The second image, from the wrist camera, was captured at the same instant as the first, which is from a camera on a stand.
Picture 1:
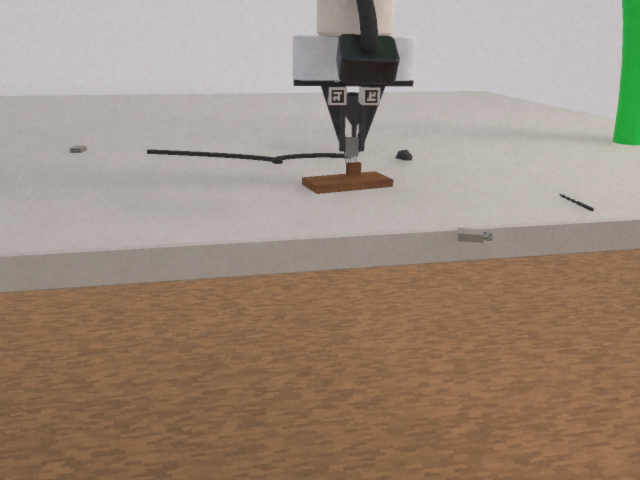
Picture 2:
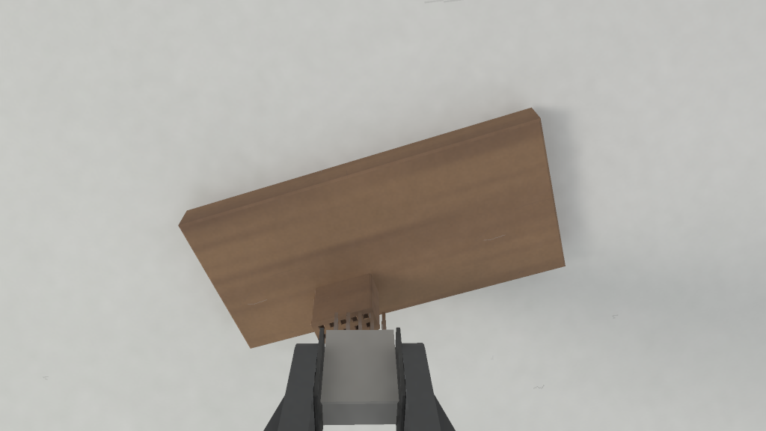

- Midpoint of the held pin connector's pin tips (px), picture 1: [351, 162]
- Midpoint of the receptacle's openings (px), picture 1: [353, 162]
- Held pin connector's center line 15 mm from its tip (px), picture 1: [351, 147]
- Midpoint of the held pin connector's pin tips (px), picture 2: [360, 318]
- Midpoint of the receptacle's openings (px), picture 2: [345, 326]
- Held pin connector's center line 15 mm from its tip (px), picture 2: [359, 370]
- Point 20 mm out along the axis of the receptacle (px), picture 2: [342, 397]
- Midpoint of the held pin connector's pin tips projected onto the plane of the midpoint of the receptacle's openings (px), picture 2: [360, 315]
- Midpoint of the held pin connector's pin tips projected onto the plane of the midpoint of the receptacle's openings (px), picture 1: [351, 163]
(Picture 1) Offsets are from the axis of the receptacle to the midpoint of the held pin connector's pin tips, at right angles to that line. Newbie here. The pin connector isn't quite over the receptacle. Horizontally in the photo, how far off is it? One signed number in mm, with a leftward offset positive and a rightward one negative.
+2.8 mm
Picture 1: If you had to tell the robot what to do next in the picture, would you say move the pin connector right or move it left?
I'd say move it right.
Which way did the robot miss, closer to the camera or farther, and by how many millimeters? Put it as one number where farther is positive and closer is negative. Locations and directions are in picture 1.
-3.5 mm
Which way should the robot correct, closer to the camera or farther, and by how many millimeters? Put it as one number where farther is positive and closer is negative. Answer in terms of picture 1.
+3.5 mm
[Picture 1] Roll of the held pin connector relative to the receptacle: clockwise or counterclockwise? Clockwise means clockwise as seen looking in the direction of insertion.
Clockwise
